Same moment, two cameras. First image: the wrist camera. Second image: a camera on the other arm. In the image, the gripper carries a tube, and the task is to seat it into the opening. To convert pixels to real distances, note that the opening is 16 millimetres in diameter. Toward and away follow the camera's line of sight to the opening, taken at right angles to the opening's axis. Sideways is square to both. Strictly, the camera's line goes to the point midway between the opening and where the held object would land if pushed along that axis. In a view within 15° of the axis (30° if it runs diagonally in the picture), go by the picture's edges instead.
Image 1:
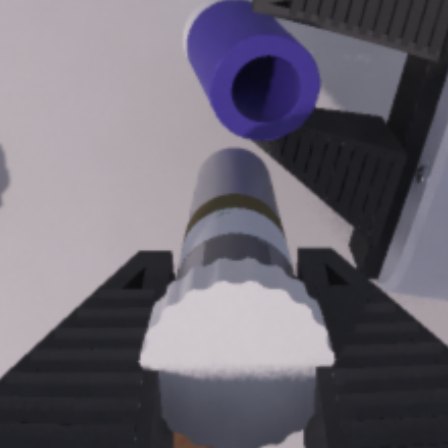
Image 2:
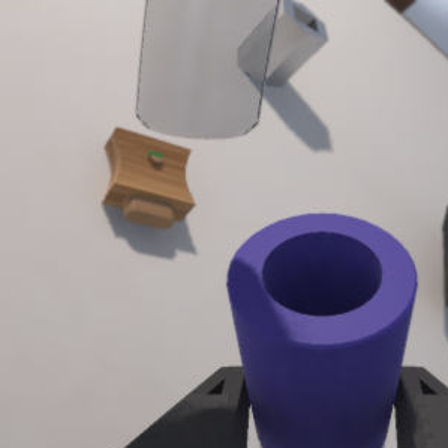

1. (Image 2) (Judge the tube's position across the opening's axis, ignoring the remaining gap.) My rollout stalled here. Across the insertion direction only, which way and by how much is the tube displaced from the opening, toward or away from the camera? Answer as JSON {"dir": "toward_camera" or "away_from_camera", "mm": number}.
{"dir": "away_from_camera", "mm": 10.1}
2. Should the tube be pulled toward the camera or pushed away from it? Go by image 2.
pulled
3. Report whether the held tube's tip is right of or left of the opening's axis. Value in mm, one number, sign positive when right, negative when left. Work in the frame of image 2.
-14.1
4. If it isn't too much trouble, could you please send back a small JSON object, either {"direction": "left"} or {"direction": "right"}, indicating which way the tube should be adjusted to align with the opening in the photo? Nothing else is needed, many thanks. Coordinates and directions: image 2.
{"direction": "right"}
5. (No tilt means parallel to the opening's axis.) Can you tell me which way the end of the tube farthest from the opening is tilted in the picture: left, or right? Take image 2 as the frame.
Right
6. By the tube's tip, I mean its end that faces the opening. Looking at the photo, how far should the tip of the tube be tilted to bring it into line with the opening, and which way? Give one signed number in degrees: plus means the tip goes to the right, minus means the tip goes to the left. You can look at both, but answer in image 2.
13°
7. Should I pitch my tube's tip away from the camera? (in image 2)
Yes.
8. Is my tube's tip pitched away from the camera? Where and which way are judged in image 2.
No.
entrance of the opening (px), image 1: (266,89)
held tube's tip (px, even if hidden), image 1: (233,183)
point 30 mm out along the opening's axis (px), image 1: (304,142)
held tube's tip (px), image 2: (196,122)
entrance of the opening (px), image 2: (322,270)
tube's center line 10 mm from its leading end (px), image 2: (206,43)
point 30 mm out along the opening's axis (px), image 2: (322,52)
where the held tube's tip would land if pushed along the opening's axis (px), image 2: (215,233)
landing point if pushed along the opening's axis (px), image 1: (217,147)
